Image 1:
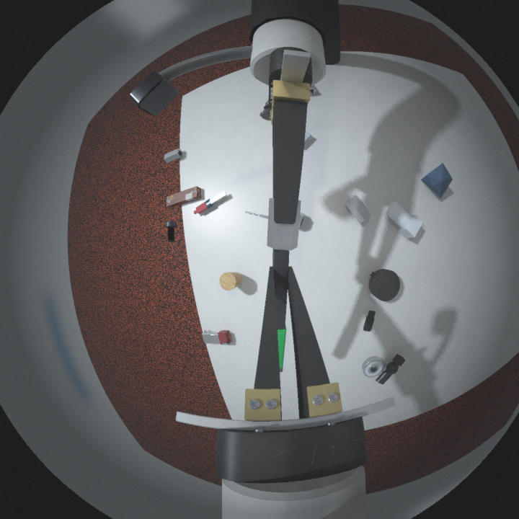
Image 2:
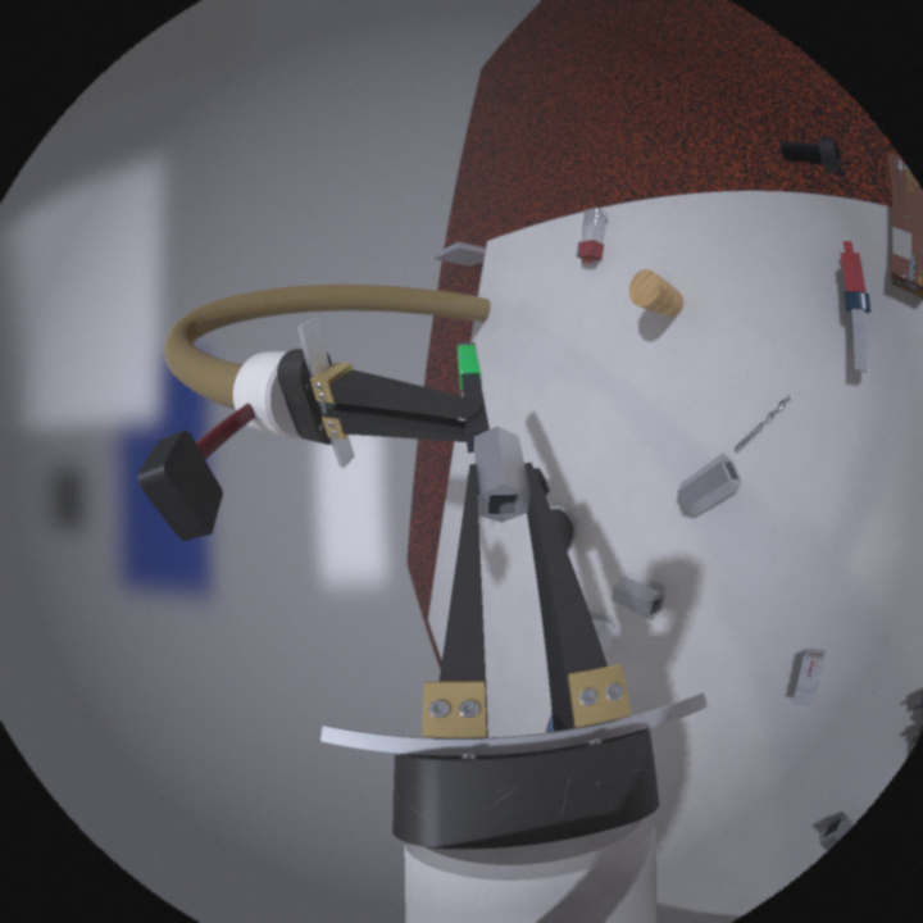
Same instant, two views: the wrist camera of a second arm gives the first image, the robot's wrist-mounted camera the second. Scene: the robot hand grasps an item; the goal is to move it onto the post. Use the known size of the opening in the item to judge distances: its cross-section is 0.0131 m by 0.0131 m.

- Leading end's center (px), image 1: (282, 246)
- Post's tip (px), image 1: (280, 250)
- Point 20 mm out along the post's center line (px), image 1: (281, 225)
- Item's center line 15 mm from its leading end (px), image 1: (283, 229)
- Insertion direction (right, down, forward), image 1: [0.00, 0.96, 0.29]
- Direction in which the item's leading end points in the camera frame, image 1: [-0.04, 0.95, 0.32]
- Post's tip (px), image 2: (478, 442)
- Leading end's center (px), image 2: (496, 446)
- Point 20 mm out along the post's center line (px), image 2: (481, 467)
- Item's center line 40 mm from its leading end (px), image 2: (503, 503)
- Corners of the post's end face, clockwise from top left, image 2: (466, 433), (490, 432), (490, 451), (467, 453)
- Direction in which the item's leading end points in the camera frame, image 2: [-0.01, -0.67, 0.74]
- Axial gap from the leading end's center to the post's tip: 0.8 mm
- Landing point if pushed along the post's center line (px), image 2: (495, 445)
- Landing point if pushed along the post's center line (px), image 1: (282, 247)
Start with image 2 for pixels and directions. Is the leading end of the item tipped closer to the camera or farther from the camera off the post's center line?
Closer
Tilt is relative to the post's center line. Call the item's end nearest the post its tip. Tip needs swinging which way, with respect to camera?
Away from the camera.
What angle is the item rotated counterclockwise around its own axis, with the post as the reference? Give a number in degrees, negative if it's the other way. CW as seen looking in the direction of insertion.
-1
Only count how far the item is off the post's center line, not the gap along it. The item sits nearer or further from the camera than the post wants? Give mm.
Further, 3.2 mm.
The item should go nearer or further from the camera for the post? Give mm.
Nearer, 3.2 mm.
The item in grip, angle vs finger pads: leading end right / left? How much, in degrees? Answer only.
0 degrees
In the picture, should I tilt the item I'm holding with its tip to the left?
Yes
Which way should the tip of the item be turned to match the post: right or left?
Left
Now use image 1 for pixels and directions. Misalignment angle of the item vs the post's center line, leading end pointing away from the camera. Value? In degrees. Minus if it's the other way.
2
